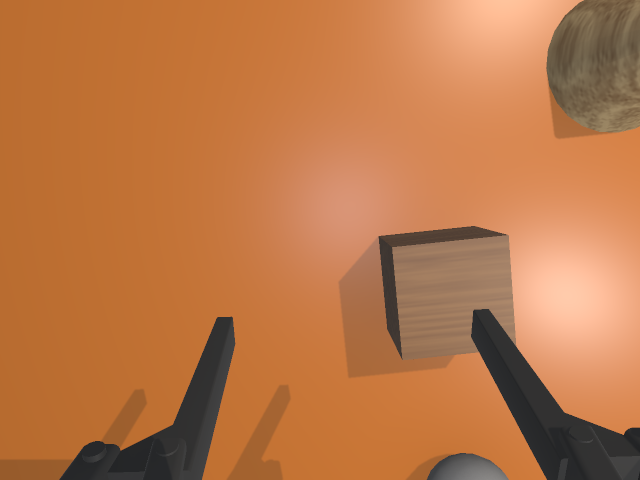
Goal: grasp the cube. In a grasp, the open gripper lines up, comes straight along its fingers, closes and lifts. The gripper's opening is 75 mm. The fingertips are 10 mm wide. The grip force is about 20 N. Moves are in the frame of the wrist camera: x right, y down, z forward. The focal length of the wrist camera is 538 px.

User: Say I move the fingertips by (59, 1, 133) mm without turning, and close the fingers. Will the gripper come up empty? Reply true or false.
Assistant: false
